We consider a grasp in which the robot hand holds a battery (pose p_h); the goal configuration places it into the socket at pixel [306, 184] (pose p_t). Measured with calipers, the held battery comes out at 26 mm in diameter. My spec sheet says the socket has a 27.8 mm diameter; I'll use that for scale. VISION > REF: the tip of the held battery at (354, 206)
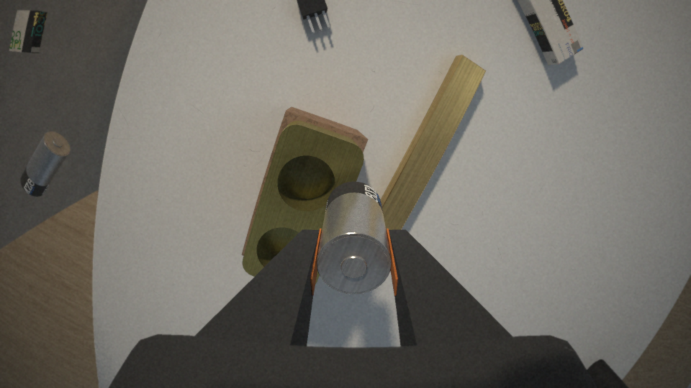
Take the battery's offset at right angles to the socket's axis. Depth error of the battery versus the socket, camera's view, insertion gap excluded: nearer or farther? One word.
farther
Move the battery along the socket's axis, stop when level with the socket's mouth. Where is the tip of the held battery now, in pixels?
(352, 203)
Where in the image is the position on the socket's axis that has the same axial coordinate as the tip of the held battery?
(306, 186)
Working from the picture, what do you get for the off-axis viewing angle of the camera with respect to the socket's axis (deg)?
15
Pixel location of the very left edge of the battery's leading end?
(327, 209)
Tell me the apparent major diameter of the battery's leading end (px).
54
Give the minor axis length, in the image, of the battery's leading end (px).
49
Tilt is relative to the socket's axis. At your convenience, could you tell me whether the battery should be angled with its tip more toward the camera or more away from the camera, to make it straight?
Away
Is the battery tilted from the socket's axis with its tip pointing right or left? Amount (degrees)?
7 deg right
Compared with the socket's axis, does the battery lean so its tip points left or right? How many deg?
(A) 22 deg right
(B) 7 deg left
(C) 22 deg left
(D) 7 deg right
D
